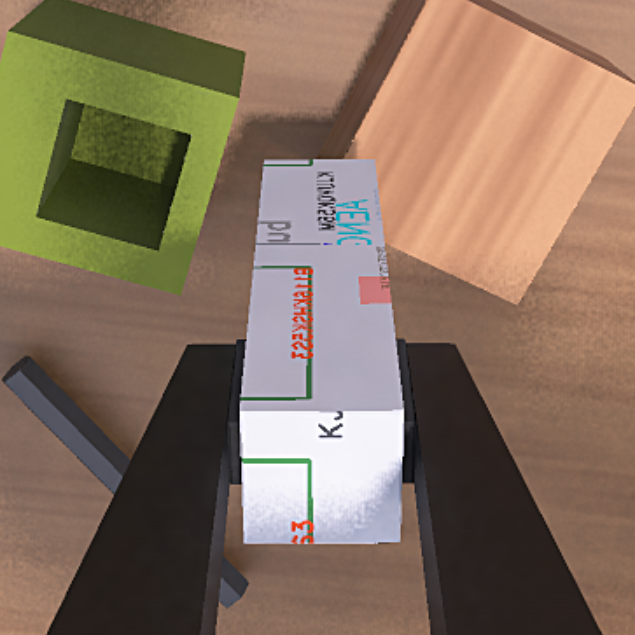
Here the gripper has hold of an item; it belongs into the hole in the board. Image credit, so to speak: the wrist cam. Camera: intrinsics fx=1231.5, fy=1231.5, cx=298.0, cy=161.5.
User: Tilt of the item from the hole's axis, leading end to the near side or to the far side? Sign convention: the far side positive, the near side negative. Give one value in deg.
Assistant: -7
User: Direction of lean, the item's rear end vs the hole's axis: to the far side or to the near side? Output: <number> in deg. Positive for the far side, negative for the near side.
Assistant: 7
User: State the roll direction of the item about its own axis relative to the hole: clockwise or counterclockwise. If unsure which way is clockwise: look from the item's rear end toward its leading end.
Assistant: Counterclockwise
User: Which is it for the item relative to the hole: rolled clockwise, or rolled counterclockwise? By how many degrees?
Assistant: Counterclockwise, 17 degrees
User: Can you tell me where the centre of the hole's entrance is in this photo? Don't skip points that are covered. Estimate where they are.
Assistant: (113, 176)
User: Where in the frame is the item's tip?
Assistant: (319, 209)
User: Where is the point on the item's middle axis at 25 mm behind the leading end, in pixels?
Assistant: (320, 279)
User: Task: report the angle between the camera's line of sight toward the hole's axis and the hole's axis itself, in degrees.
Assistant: 19 degrees
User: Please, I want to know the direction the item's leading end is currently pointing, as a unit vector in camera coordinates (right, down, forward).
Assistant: [0.01, -0.39, 0.92]
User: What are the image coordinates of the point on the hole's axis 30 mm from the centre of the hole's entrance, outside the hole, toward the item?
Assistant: (86, 235)
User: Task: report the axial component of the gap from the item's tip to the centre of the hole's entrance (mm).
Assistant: 5.8 mm
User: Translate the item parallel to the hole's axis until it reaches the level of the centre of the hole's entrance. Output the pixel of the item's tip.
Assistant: (318, 198)
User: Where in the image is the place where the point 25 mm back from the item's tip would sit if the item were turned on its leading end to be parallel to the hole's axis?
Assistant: (324, 262)
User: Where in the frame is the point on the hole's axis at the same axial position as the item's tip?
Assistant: (108, 186)
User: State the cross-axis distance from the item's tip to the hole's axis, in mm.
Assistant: 35.8 mm
